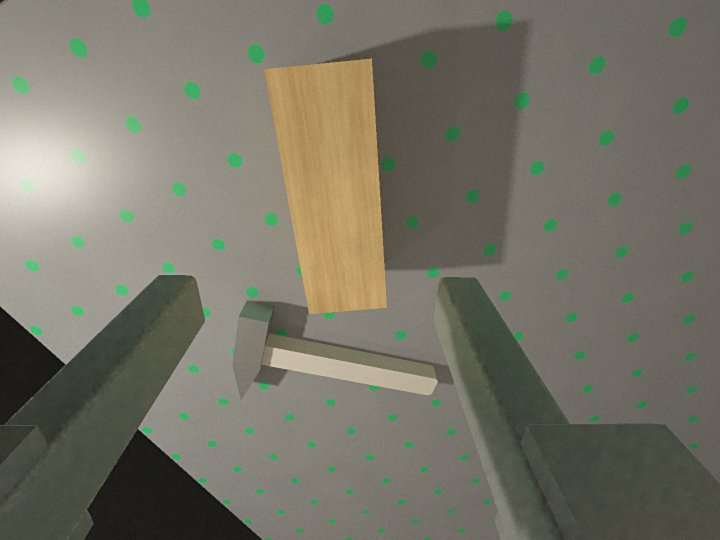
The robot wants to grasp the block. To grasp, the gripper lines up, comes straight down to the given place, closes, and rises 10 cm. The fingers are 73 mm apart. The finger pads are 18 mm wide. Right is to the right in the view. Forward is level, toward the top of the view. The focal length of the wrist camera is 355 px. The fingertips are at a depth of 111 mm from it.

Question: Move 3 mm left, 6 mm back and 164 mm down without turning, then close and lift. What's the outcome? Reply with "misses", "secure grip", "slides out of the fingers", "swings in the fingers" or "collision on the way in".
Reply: secure grip

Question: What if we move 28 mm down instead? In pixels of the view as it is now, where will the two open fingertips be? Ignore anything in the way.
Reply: (230, 259) and (420, 260)

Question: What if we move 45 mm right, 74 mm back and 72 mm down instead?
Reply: (351, 340) and (474, 341)
